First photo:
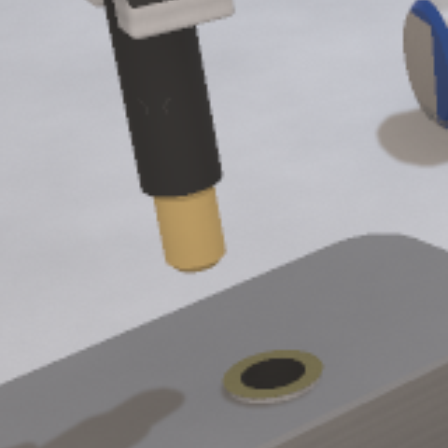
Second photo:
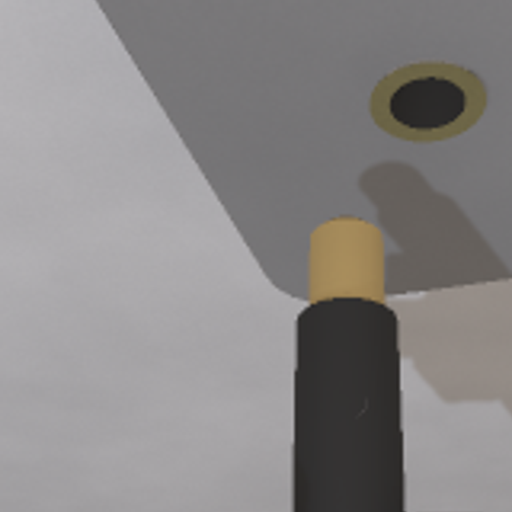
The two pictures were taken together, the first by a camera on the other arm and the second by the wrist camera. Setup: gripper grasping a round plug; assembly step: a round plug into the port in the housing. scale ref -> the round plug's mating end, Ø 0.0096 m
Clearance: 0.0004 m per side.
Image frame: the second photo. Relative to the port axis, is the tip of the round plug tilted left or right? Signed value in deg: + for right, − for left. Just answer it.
0
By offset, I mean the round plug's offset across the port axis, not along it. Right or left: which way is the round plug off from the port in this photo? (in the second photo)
It's off to the left.
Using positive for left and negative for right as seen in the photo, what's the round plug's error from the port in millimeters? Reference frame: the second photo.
+11 mm
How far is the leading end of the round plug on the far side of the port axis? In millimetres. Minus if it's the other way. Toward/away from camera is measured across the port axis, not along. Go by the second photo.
5
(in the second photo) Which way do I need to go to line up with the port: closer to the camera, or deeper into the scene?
Closer to the camera.
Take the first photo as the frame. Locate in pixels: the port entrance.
(273, 373)
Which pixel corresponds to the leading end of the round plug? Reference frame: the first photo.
(197, 263)
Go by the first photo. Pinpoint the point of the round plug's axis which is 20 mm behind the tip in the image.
(174, 144)
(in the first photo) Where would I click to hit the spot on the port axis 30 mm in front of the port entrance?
(242, 197)
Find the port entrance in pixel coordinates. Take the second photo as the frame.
(427, 104)
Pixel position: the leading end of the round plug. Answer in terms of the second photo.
(346, 231)
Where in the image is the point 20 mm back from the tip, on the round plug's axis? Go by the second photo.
(347, 366)
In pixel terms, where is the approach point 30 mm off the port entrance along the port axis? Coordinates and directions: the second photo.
(440, 292)
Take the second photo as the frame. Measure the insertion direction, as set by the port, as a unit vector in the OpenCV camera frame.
[-0.01, -0.85, 0.53]
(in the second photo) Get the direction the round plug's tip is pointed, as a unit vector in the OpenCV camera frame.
[-0.01, -0.85, 0.53]
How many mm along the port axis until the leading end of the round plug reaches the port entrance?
17 mm
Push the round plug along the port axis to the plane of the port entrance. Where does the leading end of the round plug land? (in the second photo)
(345, 133)
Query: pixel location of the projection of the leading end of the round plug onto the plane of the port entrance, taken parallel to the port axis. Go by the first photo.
(215, 357)
